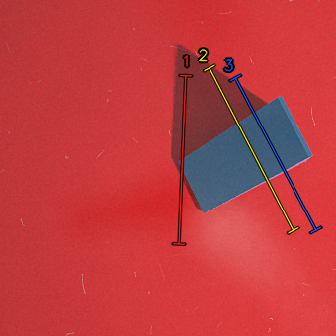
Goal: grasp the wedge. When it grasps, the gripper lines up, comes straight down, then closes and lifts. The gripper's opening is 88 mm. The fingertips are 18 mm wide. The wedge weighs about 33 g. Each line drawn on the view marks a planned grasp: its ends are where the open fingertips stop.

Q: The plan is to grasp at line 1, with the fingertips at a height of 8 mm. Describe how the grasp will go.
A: It slips out of the fingers as they lift.
